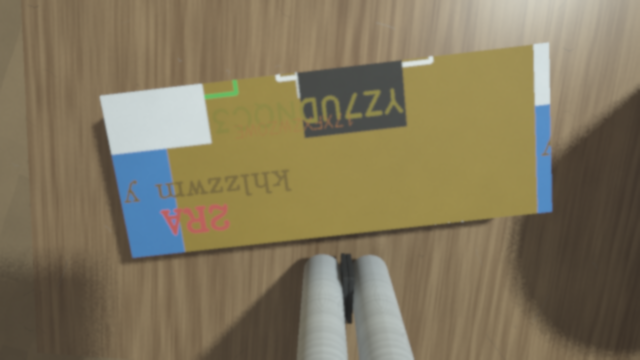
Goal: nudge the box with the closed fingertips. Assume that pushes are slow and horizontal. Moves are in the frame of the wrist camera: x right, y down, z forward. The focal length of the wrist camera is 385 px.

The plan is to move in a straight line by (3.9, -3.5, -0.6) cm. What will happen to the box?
It slides, and turns counterclockwise by about 15° (seen from above).

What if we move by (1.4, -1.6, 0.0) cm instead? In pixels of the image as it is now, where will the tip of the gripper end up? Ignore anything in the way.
(382, 232)

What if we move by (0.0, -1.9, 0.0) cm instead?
(344, 224)

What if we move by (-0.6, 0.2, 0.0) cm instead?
(327, 280)

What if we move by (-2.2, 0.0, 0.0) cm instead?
(286, 274)
